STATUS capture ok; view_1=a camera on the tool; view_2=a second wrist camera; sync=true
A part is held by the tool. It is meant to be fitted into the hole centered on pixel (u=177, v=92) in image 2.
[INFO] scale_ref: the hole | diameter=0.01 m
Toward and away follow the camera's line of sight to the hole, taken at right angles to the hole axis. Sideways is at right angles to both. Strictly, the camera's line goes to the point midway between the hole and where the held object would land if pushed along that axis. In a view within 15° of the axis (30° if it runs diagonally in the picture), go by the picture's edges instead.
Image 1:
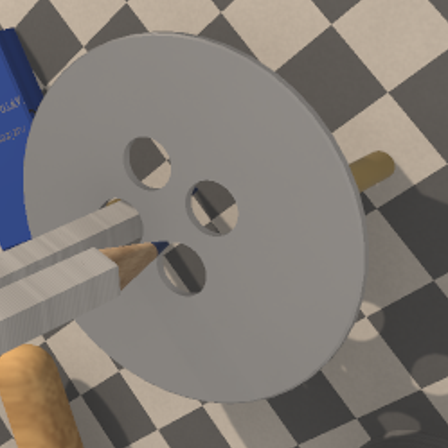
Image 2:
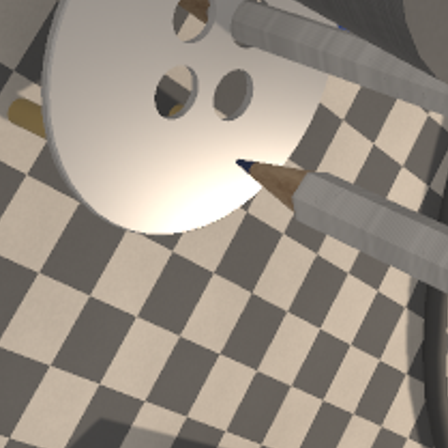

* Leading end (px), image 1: [166, 243]
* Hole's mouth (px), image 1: [211, 208]
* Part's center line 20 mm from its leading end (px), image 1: [84, 282]
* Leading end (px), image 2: [237, 161]
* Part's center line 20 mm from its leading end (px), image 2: [324, 201]
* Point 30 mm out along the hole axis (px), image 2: [294, 140]
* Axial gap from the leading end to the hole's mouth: 24 mm
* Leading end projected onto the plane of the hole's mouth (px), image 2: [146, 121]
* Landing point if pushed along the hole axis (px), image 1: [250, 201]
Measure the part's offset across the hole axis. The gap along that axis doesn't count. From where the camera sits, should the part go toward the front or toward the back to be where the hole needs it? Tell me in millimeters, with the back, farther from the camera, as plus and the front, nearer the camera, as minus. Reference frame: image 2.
+4 mm
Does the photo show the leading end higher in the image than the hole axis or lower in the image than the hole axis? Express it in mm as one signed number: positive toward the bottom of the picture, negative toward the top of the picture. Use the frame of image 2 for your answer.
7
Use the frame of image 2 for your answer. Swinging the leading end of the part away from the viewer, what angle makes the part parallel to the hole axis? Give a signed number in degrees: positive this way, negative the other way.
1
